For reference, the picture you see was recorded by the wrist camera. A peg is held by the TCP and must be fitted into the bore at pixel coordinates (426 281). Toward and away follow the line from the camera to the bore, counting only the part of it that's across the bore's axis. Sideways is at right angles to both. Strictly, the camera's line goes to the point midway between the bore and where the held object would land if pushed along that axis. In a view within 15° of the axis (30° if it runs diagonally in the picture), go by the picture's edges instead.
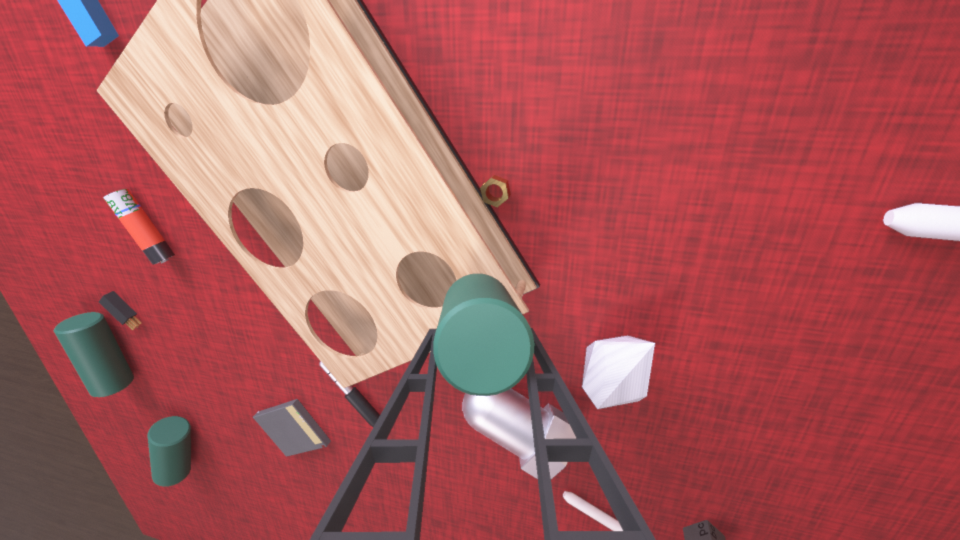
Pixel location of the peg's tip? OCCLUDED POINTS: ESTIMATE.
[477, 306]
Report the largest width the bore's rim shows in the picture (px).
66 px
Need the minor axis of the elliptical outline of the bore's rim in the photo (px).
53 px
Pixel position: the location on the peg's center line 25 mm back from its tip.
[479, 318]
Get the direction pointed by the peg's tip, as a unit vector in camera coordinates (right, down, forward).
[-0.04, -0.11, 0.99]
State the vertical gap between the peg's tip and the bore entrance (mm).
14.2 mm
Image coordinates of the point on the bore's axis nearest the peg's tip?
[414, 295]
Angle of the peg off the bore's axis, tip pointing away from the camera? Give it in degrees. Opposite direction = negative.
26
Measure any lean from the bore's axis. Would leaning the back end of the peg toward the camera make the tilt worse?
Yes
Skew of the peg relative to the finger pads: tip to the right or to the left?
left
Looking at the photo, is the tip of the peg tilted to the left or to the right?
To the left.
